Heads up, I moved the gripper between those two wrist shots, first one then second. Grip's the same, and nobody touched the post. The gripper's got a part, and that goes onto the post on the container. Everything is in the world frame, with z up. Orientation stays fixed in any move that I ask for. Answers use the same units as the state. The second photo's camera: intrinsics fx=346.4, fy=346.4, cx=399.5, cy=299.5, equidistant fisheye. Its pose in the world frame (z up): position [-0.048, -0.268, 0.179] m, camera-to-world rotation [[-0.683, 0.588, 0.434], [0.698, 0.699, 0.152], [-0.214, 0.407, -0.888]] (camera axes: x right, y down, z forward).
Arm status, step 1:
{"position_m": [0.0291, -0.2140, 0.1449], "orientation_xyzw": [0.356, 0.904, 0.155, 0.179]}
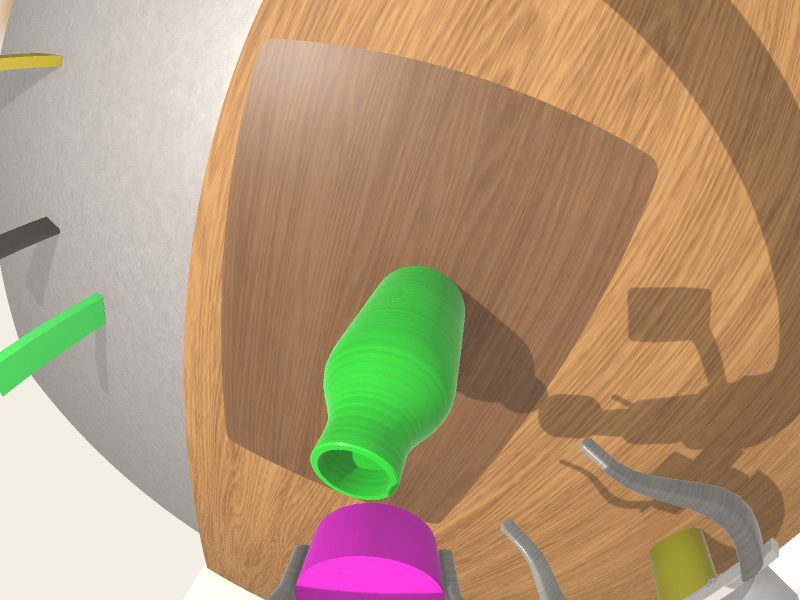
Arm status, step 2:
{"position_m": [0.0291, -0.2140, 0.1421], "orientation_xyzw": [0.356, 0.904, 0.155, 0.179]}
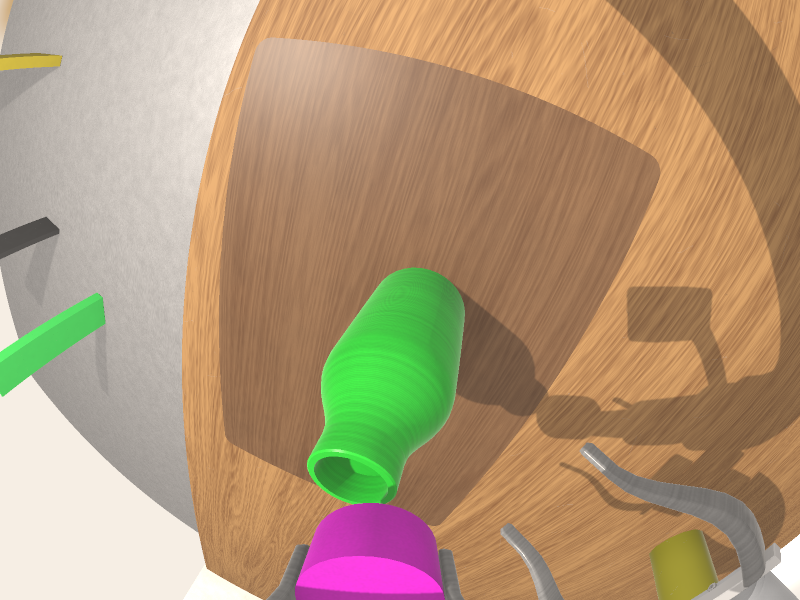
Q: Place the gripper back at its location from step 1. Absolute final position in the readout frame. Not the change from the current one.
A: [0.0291, -0.2140, 0.1449]
